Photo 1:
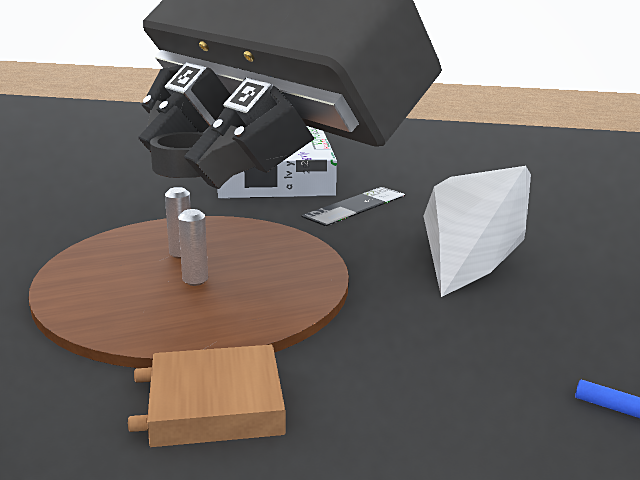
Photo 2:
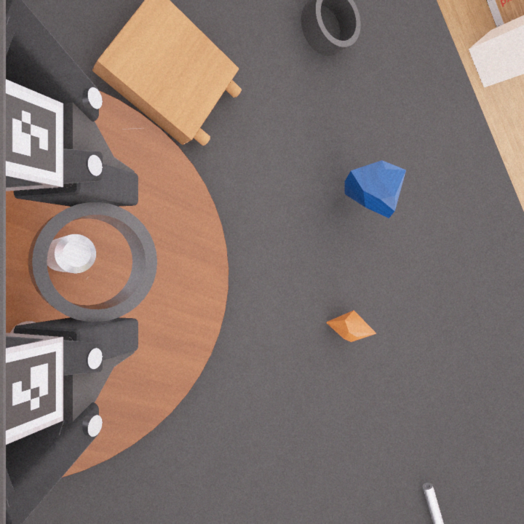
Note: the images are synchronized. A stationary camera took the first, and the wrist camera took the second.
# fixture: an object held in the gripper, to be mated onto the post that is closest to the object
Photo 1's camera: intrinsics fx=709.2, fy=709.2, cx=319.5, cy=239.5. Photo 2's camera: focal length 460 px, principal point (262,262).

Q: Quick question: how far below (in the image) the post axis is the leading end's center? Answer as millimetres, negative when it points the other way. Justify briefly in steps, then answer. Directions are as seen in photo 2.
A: Leading end at (89,261), post at (76,253)
Gap along the axis ≈ 20.6 mm
Pushed straight on, it lands at (76,261)
Its miss has a component of 8.2 px down in the image
Scale that way ≈ 3.23 px/mm
Offset = 8.2 / 3.23 = 2.5 mm
So: +2.5
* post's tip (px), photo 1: (191,212)
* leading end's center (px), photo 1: (186,167)
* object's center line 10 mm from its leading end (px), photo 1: (184,146)
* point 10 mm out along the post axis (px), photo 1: (190,191)
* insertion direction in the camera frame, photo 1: [-0.02, 0.92, 0.40]
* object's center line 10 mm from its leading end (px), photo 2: (96,262)
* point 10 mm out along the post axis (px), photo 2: (82,253)
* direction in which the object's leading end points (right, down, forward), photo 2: [-0.52, 0.00, 0.86]
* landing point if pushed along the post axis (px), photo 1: (188,210)
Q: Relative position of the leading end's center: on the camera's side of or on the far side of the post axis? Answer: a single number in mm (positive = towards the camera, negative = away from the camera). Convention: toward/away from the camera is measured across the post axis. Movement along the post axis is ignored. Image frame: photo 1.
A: -2.3
